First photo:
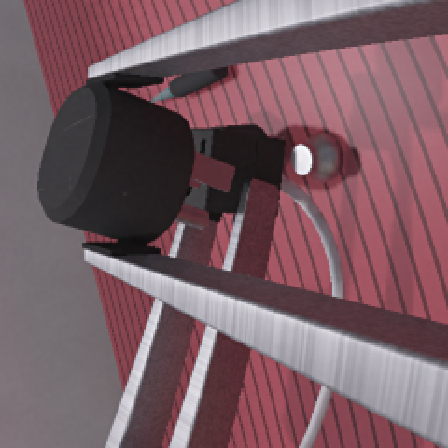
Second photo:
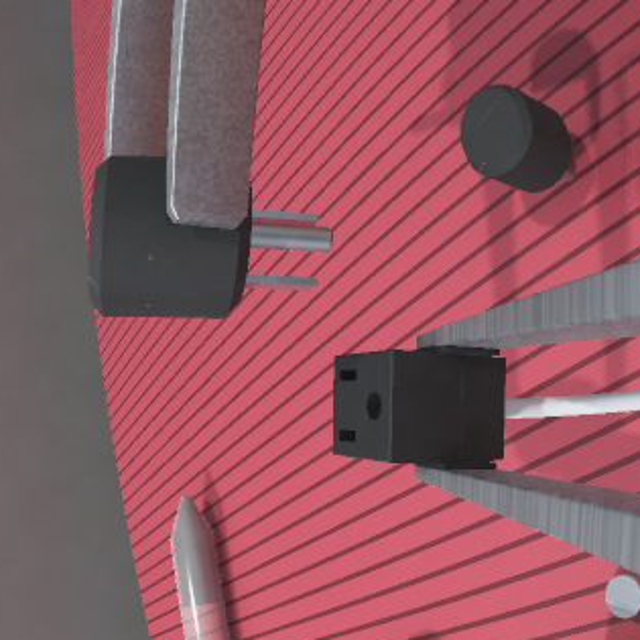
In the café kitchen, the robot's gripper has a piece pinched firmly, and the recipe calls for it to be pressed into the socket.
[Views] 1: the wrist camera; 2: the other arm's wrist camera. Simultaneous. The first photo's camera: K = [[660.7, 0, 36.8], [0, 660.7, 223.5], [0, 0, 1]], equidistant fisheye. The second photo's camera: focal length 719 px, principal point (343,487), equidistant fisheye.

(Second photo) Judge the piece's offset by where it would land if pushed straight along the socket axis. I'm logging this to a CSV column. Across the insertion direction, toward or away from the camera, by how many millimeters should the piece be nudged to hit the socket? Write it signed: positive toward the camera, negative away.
-3.5
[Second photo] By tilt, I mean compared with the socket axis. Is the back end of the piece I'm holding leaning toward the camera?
No.
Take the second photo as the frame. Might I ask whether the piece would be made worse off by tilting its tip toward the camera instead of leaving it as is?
Yes
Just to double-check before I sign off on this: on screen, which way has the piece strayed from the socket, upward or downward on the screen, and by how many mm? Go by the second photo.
Upward, 30.4 mm
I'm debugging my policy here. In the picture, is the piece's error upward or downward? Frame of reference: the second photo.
Upward
